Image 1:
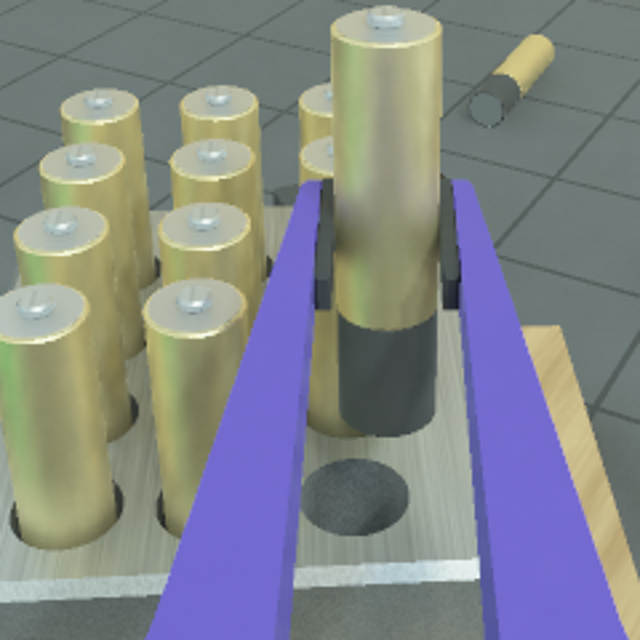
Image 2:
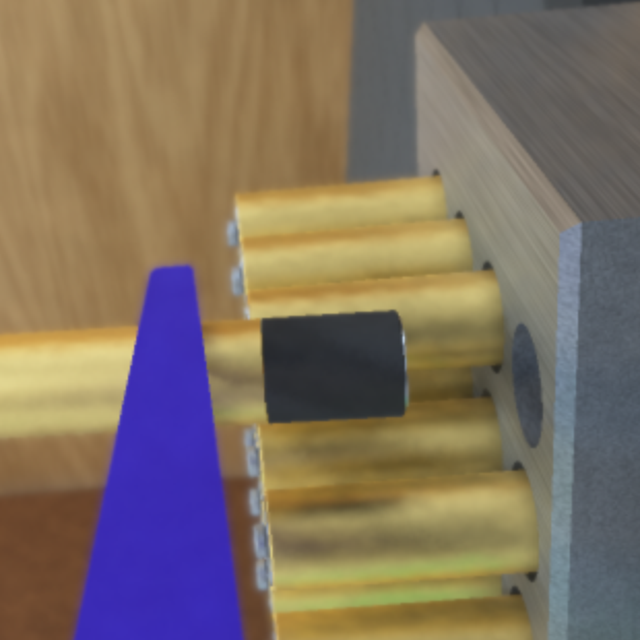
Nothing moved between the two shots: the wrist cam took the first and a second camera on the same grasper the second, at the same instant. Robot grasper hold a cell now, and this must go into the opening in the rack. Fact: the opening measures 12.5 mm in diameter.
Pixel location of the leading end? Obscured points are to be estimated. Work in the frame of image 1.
(387, 410)
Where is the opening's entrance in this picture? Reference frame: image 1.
(354, 496)
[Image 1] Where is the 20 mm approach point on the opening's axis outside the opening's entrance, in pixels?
(352, 352)
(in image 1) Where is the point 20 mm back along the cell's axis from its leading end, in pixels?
(387, 248)
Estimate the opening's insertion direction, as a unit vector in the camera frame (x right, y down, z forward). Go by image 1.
[0.00, 0.88, 0.47]
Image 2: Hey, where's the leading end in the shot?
(402, 362)
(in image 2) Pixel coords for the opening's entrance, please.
(526, 385)
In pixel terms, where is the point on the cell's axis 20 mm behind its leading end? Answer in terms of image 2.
(199, 374)
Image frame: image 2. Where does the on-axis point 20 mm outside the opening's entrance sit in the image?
(324, 401)
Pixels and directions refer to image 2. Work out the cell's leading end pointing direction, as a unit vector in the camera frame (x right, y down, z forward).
[0.99, -0.06, -0.09]
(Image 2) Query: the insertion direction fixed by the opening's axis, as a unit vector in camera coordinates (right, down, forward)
[1.00, -0.08, -0.04]
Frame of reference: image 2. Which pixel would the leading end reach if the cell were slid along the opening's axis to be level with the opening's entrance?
(527, 352)
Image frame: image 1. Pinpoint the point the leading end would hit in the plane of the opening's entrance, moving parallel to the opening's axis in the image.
(387, 495)
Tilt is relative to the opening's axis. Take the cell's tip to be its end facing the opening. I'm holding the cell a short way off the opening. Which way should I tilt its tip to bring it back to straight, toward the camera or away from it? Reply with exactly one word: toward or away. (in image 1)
away
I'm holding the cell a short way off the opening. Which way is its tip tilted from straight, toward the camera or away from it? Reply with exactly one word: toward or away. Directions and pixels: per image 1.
toward
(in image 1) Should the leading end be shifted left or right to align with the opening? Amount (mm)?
3.7 mm left
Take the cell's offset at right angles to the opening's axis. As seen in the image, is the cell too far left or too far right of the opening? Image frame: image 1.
Too far right
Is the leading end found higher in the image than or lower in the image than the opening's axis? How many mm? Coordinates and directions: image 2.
3.2 mm higher
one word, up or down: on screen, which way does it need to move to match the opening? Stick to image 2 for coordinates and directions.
down
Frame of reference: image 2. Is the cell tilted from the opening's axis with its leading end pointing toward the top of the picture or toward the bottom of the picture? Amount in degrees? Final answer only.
1° down
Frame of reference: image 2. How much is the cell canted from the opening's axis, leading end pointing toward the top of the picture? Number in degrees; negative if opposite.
-1
